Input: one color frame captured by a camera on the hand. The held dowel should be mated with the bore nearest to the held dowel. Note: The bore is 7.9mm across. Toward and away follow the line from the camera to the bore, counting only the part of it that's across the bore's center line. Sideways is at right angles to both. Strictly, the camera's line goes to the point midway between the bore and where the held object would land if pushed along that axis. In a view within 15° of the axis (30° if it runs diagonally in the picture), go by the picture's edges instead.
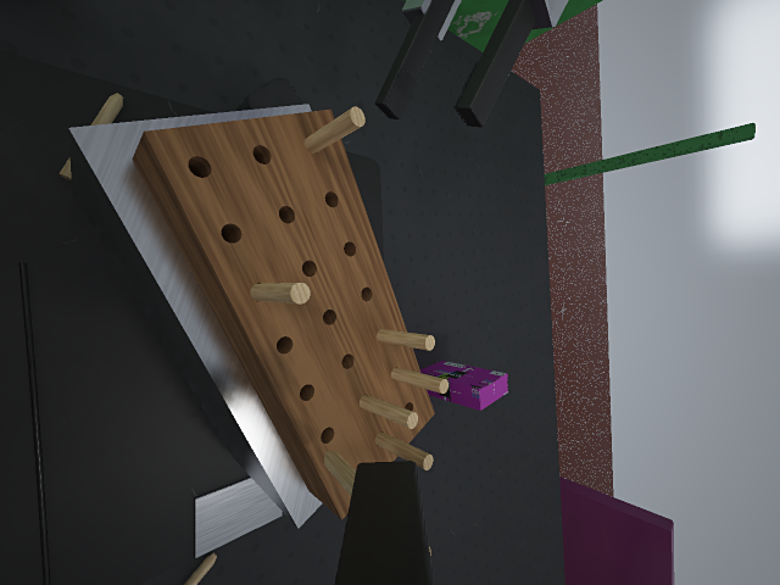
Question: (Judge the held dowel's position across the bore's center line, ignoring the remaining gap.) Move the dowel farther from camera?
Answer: Yes
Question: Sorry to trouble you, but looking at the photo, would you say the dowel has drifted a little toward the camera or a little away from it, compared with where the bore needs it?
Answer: toward
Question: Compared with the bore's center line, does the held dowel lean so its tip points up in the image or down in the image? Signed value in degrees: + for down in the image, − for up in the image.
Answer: -8
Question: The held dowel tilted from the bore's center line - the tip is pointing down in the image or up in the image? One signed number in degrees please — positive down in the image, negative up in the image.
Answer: -8
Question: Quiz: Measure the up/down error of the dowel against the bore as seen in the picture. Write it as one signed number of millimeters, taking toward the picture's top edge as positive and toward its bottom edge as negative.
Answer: -7.2 mm
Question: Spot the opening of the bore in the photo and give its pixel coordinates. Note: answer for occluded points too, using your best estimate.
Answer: (327, 435)
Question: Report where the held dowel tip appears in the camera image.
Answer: (327, 455)
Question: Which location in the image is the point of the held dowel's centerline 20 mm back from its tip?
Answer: (348, 478)
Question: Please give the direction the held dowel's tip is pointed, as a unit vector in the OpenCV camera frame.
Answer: [-0.59, -0.08, 0.81]
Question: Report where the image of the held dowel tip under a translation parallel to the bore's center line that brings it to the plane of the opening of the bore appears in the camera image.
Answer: (315, 447)
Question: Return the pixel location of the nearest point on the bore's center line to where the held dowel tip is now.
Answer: (339, 442)
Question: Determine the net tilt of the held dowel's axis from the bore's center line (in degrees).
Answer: 9°
